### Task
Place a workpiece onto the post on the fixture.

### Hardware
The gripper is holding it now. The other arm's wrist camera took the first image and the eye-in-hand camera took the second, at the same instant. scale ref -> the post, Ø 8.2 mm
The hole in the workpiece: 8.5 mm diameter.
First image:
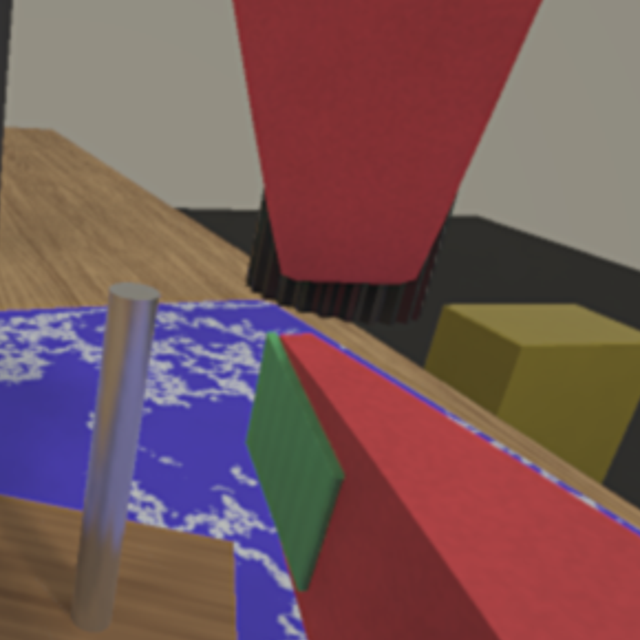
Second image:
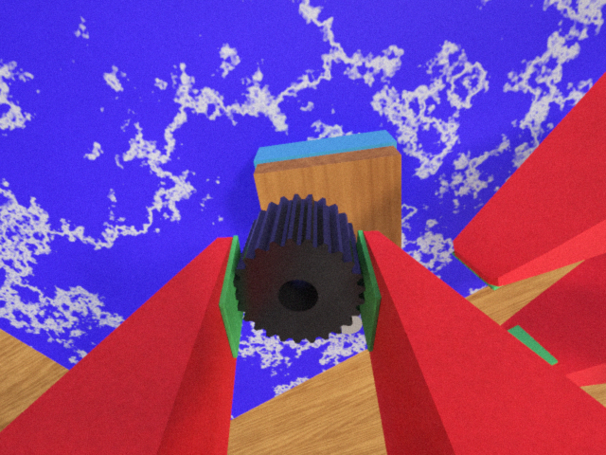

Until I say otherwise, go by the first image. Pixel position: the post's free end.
[134, 291]
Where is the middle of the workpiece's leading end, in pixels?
[330, 295]
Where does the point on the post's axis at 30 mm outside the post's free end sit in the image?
[160, 97]
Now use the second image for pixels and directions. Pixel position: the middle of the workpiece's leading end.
[302, 242]
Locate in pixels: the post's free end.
[348, 324]
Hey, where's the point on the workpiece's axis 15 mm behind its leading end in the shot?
[299, 277]
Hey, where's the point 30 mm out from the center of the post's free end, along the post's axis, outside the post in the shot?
[364, 420]
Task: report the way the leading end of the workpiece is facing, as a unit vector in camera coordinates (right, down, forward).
[0.04, -0.48, 0.88]
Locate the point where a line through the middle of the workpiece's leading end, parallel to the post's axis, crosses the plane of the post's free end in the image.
[302, 241]
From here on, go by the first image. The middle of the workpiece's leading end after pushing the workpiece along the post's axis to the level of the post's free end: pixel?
[329, 299]
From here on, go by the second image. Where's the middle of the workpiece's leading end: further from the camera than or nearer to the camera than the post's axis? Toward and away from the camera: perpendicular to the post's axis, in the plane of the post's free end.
Nearer
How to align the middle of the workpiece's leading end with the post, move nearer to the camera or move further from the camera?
Further
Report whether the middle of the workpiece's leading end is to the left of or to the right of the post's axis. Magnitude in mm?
10.9 mm left
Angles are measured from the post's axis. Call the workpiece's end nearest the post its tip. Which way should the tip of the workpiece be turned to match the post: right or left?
Left
